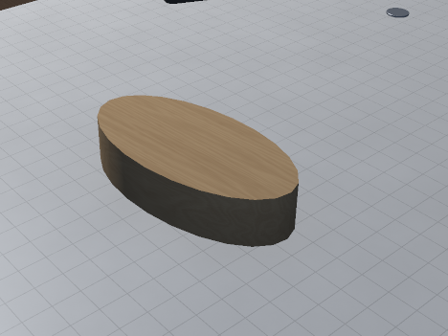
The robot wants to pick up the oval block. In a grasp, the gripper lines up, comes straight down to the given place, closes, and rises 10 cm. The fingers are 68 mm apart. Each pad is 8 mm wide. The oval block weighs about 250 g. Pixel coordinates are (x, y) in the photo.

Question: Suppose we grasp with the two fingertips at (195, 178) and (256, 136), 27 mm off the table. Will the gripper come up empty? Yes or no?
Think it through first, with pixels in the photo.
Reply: Way in: a finger hits the oval block at (190, 164).
Answer: Yes
